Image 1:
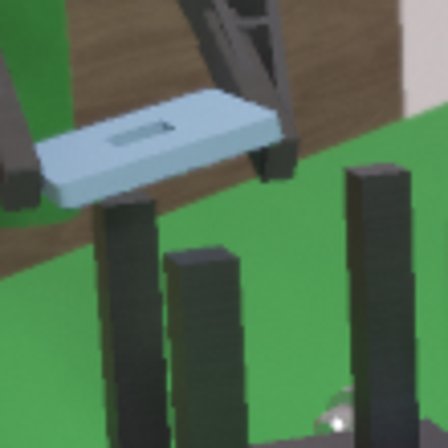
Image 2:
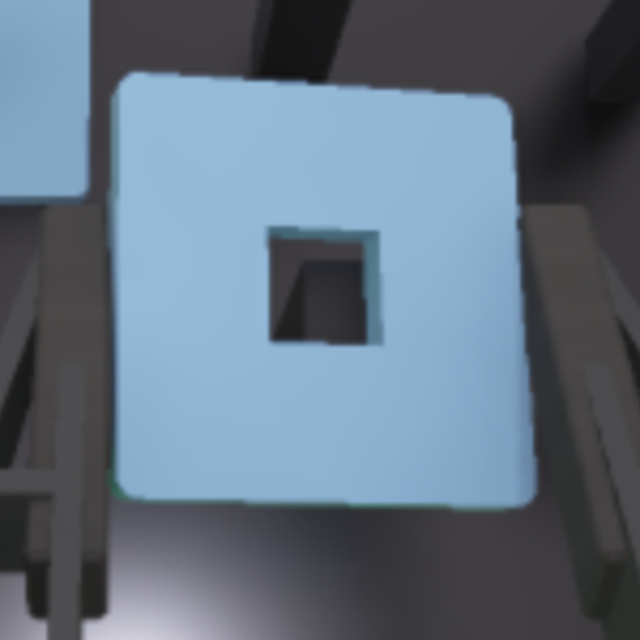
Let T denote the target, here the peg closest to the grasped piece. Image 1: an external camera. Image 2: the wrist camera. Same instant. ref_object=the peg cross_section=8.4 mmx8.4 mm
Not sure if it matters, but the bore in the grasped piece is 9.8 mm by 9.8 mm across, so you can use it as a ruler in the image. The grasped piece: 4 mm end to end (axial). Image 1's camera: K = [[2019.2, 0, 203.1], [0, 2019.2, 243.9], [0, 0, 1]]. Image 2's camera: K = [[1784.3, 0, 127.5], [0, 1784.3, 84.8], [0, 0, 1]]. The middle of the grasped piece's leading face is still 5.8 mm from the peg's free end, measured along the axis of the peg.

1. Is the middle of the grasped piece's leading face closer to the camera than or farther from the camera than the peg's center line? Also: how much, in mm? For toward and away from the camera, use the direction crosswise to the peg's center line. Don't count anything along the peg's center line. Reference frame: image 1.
1.4 mm farther

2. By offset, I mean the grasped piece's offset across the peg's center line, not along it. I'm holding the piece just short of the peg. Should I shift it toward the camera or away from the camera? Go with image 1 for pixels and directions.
I should shift it toward the camera.

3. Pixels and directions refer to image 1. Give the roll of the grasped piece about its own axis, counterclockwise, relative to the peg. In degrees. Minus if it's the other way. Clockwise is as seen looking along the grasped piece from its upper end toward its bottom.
0

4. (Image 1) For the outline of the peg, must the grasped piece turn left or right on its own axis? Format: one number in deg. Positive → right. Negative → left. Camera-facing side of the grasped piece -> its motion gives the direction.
0

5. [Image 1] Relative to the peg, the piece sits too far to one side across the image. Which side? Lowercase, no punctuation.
right

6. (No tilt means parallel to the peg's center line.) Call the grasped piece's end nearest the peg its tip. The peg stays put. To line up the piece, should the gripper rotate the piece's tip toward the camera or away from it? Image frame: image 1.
Rotate the tip 2° toward the camera.

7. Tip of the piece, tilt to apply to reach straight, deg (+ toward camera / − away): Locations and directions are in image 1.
2°

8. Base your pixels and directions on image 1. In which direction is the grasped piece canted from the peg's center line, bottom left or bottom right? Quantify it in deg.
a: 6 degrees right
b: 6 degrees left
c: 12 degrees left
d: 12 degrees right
d

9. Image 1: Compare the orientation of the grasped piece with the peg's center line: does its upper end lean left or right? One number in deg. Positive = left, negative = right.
12
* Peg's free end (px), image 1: (122, 198)
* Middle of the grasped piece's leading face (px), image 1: (146, 158)
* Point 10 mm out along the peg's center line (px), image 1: (118, 134)
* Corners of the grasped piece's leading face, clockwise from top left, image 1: (17, 175), (217, 111), (286, 139), (64, 212)
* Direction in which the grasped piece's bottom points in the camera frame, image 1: [0.25, 0.93, 0.26]
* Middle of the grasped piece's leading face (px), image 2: (310, 295)
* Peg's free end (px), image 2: (352, 305)
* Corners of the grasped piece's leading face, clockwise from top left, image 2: (109, 86), (492, 111), (517, 510), (107, 502)
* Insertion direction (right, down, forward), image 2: [0.00, 0.33, 0.94]
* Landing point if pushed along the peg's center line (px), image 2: (304, 309)
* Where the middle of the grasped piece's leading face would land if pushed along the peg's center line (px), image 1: (148, 194)

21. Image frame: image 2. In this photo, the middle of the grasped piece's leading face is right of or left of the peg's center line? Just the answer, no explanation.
Left

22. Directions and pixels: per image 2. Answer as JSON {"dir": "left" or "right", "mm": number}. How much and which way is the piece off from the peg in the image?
{"dir": "left", "mm": 4.2}
